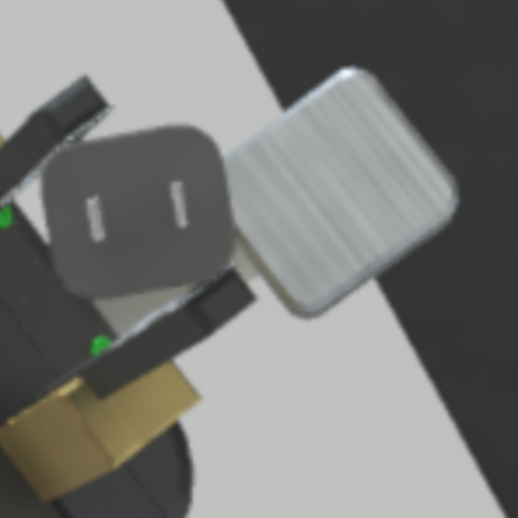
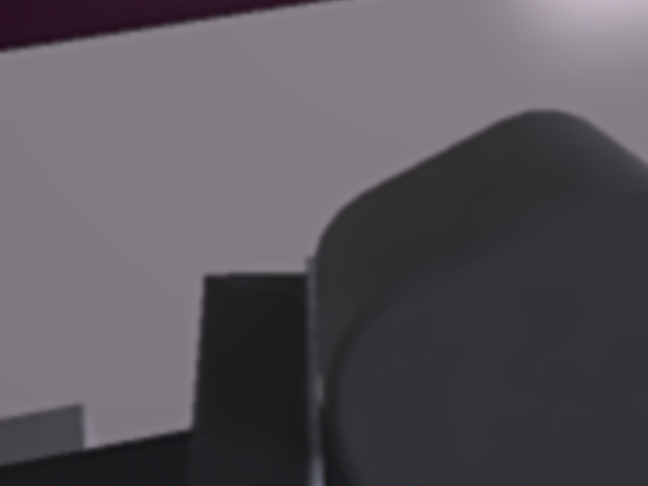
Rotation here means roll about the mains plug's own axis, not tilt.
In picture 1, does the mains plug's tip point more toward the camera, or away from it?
Toward
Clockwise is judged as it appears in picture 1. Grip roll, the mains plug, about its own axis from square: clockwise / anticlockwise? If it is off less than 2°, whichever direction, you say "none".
Clockwise
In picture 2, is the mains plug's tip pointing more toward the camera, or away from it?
Away
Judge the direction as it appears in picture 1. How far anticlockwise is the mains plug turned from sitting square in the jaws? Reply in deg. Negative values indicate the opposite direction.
-26.9
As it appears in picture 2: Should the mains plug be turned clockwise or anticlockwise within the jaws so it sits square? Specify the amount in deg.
26.9° clockwise
